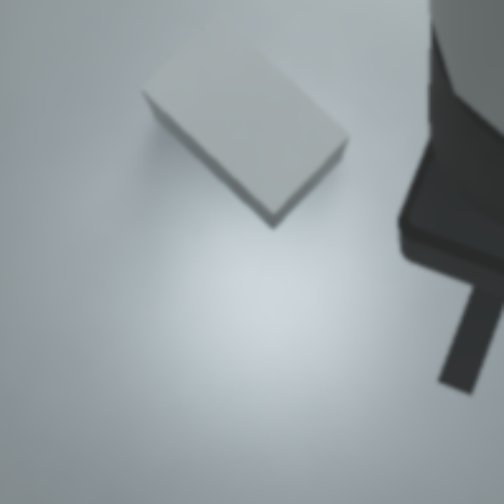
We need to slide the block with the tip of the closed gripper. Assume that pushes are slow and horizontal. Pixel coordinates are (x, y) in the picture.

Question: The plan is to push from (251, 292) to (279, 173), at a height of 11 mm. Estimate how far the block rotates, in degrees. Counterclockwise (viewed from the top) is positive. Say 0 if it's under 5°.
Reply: 38
